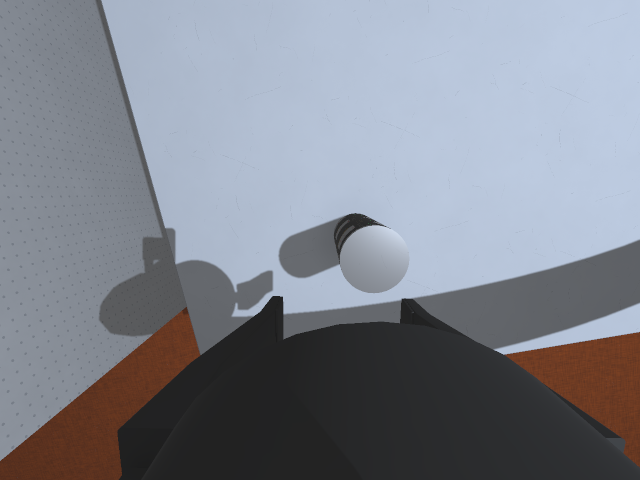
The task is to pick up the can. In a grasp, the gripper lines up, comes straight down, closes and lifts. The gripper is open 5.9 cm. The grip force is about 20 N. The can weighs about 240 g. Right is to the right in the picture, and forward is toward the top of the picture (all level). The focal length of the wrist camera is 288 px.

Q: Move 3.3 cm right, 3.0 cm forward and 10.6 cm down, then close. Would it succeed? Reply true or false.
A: true
